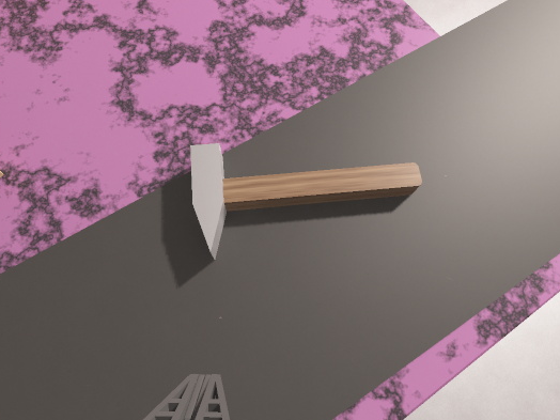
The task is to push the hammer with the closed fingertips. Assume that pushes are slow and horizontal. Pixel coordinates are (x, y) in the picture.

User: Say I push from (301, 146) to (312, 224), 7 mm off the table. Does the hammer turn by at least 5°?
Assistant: Yes
